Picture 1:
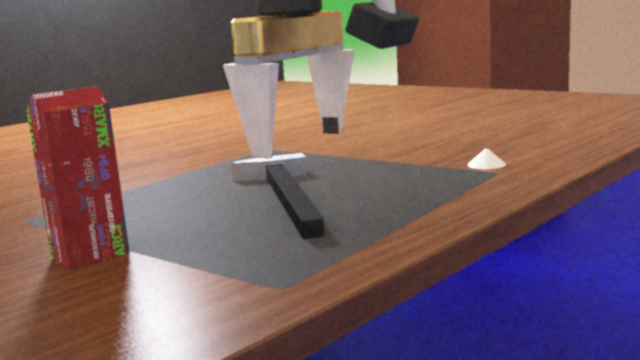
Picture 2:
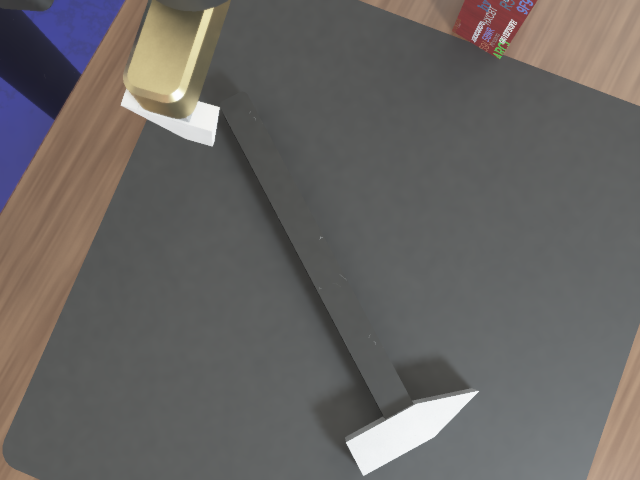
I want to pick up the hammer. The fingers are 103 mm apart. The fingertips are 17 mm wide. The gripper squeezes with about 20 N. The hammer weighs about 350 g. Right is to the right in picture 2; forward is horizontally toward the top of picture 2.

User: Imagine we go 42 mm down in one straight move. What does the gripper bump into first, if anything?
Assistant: Nothing
